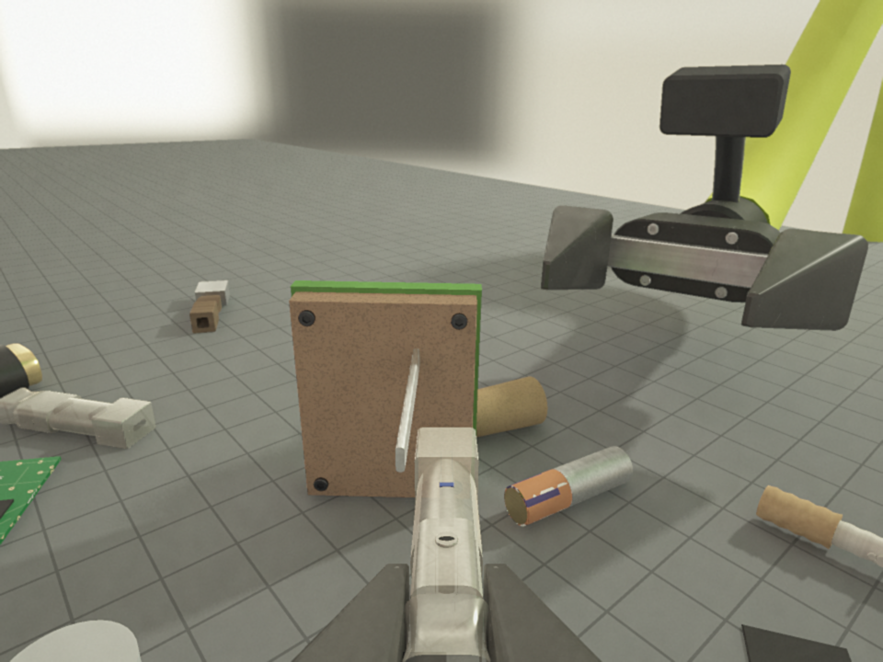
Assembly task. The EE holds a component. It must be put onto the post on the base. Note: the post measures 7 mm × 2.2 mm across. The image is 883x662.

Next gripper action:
Swing the component's tail end 7° away from the viewer, pivoting on its leading end. Move the component 11 mm to the left and 2 mm away from the viewer. Then push it straight on.
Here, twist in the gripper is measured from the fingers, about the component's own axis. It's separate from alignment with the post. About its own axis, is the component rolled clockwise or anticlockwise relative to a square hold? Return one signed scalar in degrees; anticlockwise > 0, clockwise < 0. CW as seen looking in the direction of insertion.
0
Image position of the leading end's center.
[446, 462]
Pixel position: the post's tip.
[400, 459]
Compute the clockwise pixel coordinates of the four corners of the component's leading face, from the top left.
[417, 427], [475, 427], [474, 496], [418, 496]
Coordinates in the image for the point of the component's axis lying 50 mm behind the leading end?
[446, 621]
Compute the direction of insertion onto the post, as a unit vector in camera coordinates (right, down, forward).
[0.02, -0.39, 0.92]
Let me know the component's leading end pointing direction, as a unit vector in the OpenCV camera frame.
[0.00, -0.27, 0.96]
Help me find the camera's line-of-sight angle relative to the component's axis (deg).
28°
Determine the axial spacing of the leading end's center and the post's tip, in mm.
2 mm
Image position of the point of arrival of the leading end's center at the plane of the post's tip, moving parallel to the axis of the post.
[446, 458]
